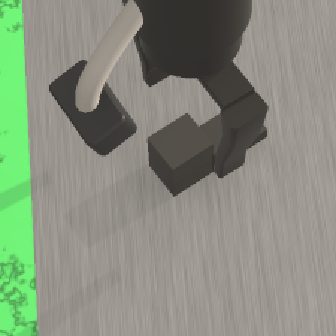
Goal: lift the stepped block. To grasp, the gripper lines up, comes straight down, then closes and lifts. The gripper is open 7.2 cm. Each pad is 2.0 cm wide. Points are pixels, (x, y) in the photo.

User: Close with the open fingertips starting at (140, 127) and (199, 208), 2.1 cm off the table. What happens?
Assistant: It's held firmly, and lifts cleanly.
